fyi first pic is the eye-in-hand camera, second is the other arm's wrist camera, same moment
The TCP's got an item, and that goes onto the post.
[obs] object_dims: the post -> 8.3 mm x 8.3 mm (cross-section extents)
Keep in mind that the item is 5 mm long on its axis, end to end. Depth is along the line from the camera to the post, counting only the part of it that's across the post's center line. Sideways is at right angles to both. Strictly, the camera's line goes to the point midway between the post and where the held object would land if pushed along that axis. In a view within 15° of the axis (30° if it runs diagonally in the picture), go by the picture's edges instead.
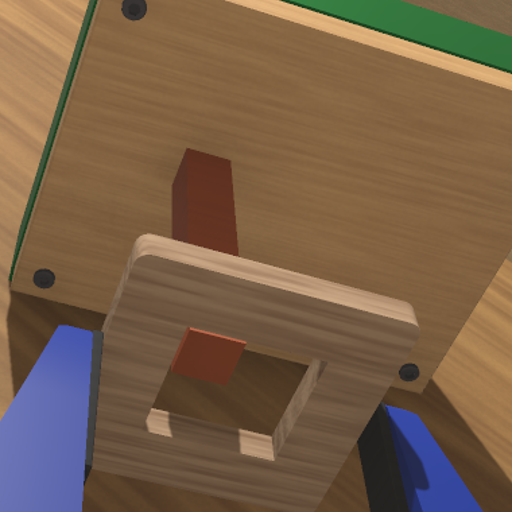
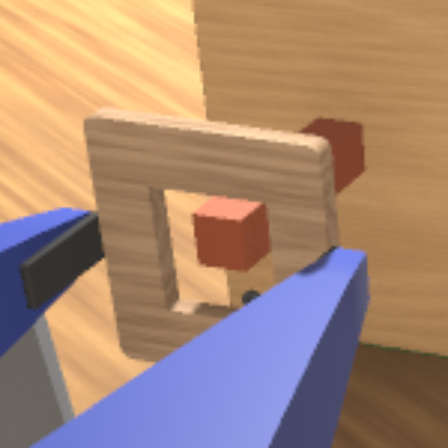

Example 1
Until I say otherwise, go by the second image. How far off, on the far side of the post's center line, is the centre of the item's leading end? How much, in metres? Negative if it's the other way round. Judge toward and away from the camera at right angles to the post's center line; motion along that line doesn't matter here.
-0.0028

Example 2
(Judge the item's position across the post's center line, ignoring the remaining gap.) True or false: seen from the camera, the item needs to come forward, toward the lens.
False

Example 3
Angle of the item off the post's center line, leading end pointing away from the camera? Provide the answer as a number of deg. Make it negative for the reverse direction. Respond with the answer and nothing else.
0

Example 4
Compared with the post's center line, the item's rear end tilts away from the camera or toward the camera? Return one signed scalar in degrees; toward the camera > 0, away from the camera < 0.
0
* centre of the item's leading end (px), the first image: [231, 373]
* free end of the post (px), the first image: [208, 358]
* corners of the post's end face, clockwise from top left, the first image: [189, 329], [246, 343], [226, 385], [171, 372]
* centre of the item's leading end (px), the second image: [228, 247]
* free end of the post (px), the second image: [219, 243]
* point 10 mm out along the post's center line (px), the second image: [190, 266]
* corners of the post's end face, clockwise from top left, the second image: [191, 213], [240, 220], [246, 272], [198, 265]
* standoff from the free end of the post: 0.0028 m
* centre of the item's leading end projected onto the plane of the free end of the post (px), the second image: [235, 240]
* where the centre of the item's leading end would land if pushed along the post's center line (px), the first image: [230, 359]

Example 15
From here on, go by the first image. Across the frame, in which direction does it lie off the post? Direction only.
right

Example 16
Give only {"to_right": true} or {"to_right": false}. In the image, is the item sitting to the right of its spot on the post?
{"to_right": true}
